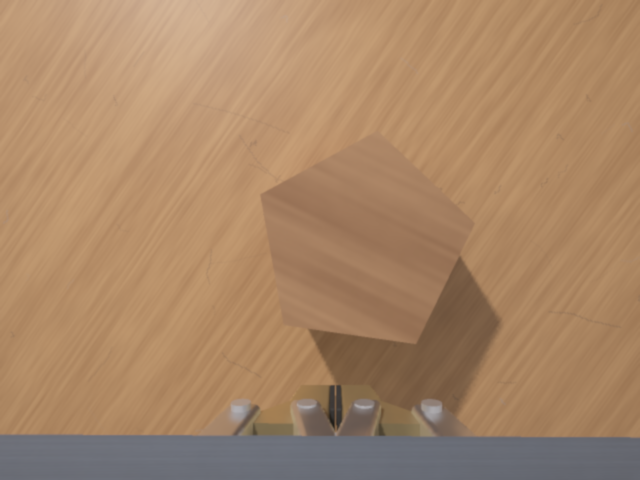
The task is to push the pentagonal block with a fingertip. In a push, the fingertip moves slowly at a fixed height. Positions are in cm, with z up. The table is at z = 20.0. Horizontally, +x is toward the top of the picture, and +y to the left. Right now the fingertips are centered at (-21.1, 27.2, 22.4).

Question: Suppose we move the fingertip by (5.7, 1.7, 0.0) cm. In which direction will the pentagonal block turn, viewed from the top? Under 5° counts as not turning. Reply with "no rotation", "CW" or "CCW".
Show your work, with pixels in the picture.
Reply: The push goes from (335, 425) to (275, 218).
In the picture, it goes mostly up.
The center of mass is at (358, 242).
The push's line passes left of the center of mass.
Pushing up, left of the center of mass, turns it clockwise.
Answer: CW
